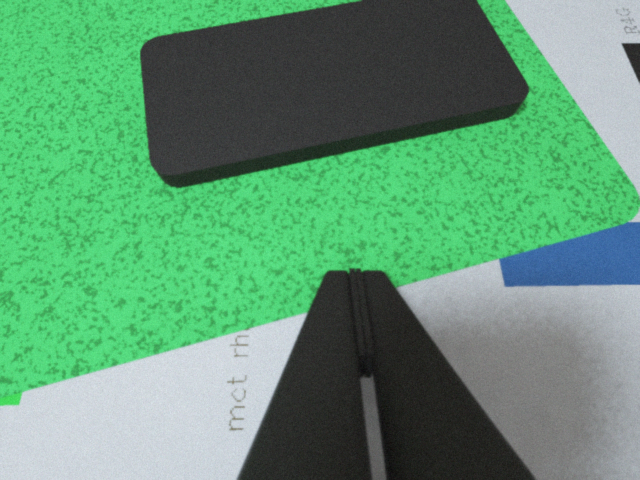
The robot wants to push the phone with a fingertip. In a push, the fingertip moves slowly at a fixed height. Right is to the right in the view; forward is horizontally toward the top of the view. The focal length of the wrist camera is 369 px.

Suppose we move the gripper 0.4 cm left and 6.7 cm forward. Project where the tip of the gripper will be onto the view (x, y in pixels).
(336, 103)

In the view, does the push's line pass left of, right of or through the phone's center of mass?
Through it

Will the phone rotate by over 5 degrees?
No

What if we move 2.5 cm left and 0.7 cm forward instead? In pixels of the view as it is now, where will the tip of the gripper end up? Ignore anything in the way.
(273, 256)
